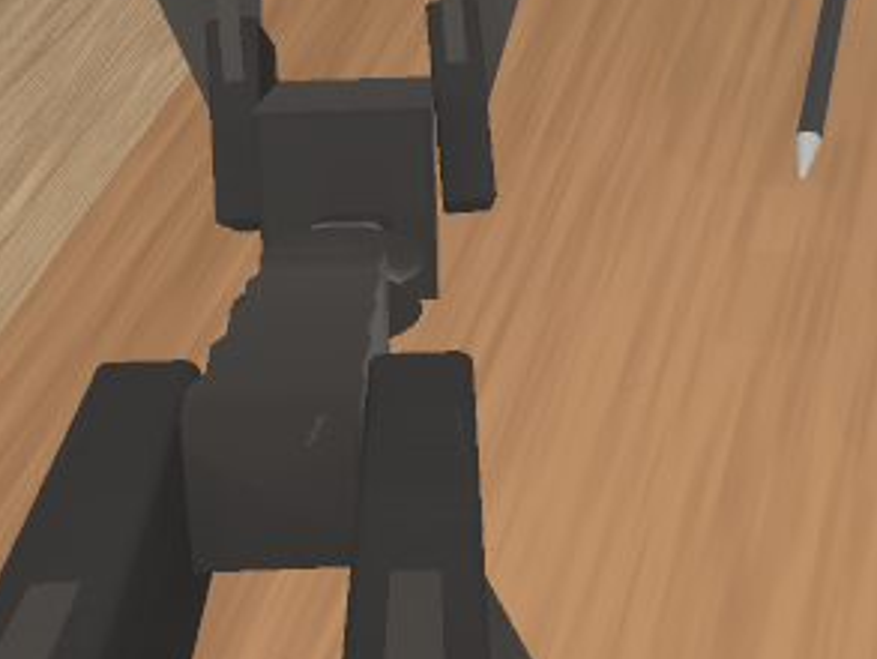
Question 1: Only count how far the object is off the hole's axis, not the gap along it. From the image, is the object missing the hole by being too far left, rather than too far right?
Yes
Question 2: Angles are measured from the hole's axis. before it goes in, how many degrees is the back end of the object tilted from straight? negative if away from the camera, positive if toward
+2.9°
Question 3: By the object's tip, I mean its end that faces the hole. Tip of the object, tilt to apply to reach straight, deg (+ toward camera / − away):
2.9°
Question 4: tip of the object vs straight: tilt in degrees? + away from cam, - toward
+2.9°
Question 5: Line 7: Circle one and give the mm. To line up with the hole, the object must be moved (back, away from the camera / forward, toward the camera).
Back, away from the camera, 2.1 mm
